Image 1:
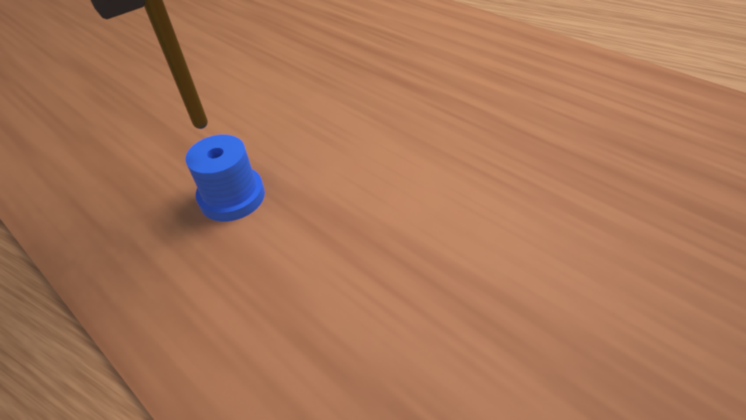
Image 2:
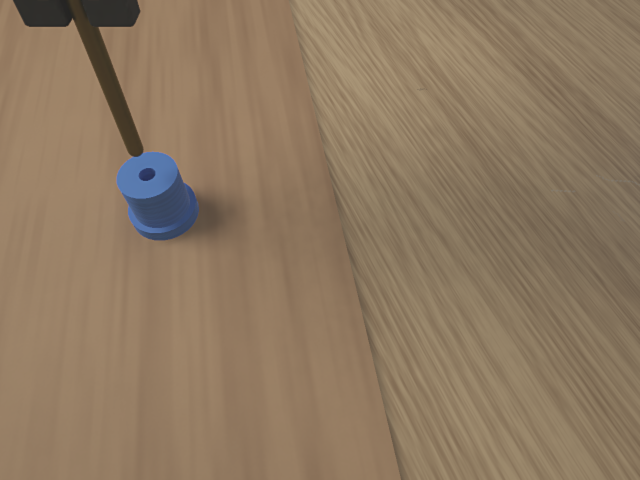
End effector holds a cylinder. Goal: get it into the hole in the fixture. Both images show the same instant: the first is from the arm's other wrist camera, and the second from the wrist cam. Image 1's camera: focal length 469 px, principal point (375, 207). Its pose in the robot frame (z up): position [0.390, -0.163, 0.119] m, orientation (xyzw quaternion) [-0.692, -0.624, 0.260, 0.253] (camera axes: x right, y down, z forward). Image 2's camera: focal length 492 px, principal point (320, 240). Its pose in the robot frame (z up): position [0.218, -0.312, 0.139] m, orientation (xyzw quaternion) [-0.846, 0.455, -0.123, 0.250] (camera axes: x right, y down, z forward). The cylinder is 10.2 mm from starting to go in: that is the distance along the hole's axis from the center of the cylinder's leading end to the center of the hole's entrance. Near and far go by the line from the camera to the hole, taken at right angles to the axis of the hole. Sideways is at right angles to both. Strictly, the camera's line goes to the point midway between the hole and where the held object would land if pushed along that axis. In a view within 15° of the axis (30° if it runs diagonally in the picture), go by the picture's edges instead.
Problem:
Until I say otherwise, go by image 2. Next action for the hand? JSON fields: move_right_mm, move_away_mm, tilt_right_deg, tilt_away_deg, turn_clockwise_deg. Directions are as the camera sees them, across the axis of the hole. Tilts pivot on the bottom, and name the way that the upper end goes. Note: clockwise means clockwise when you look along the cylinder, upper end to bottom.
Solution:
{"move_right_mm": 0.0, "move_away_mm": 1.3, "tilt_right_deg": -4, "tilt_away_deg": -4, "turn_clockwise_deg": 0}

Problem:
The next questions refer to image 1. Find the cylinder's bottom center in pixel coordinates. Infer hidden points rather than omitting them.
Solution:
(201, 126)

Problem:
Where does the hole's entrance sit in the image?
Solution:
(215, 153)

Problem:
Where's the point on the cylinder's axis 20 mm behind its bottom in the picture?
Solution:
(180, 72)

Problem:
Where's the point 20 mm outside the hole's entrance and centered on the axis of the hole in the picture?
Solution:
(195, 101)

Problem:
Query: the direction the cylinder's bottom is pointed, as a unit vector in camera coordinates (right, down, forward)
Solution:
[0.00, 0.61, 0.79]

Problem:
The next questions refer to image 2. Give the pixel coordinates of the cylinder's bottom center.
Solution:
(137, 154)

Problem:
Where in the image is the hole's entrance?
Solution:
(147, 174)

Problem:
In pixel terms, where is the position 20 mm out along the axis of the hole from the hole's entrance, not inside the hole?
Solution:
(124, 128)

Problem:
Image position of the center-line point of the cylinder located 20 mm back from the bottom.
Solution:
(115, 98)

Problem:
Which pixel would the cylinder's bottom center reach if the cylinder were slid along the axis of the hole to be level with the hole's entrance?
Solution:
(148, 177)

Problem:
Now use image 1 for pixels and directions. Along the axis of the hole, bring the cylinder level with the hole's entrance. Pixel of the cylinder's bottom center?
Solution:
(211, 152)

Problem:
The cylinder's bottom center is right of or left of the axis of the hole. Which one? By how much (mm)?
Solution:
0.9 mm left
